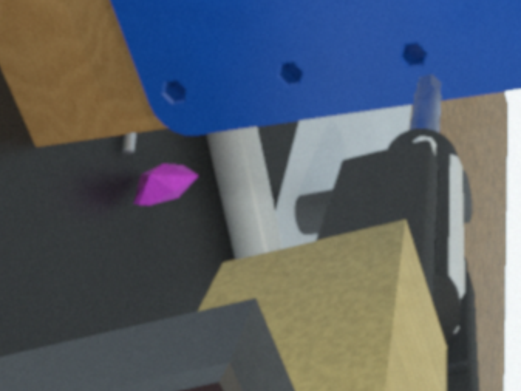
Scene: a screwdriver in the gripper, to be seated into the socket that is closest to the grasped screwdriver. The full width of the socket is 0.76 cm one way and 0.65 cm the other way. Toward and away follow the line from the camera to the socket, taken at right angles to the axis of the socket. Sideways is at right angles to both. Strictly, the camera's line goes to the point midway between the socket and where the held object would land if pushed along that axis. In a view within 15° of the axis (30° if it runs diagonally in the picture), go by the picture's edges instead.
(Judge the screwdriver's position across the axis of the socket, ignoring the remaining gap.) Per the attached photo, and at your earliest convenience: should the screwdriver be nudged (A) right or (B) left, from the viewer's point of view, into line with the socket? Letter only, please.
B

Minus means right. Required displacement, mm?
8.2 mm

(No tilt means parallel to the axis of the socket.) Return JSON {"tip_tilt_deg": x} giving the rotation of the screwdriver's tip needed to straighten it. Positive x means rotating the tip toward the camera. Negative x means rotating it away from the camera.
{"tip_tilt_deg": 6}

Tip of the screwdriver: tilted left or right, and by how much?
Left by 7°

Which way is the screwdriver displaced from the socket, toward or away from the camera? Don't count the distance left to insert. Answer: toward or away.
toward

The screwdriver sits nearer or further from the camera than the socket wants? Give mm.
Nearer, 7.6 mm.
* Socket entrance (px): [412, 55]
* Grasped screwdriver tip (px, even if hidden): [428, 85]
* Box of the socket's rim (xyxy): [401, 44, 424, 66]
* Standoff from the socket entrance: 32.8 mm
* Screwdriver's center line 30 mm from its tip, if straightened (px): [405, 127]
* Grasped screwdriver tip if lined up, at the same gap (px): [388, 91]
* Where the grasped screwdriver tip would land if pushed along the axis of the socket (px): [448, 49]
